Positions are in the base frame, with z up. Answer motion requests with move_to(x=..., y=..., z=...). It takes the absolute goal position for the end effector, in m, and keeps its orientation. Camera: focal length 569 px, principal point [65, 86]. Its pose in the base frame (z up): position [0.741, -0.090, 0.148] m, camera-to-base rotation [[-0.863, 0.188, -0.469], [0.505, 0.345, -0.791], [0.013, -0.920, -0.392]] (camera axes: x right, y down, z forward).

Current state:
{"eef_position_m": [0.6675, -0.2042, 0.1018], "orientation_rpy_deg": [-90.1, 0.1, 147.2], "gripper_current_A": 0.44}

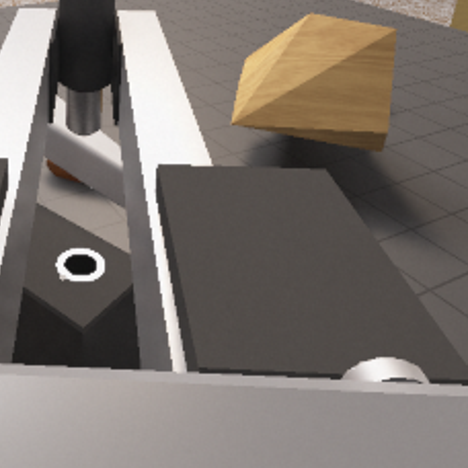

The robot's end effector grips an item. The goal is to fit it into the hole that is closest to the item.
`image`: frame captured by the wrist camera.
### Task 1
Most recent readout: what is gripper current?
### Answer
0.44 A
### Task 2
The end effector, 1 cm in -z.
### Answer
move_to(x=0.6675, y=-0.2042, z=0.0918)
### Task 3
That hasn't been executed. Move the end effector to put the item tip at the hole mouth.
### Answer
move_to(x=0.6672, y=-0.2040, z=0.0583)
